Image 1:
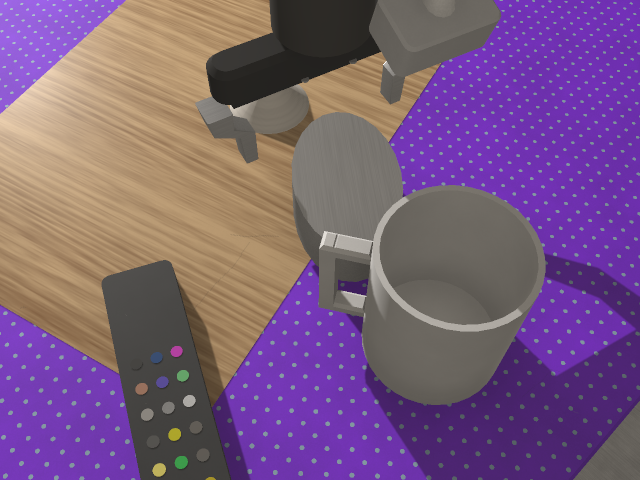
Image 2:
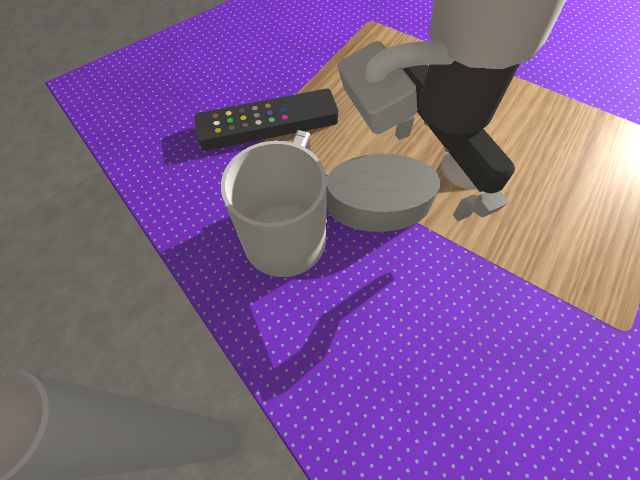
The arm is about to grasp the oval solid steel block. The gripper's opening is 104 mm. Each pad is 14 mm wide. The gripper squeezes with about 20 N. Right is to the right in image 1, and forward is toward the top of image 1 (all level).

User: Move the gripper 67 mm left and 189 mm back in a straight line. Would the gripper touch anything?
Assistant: Yes
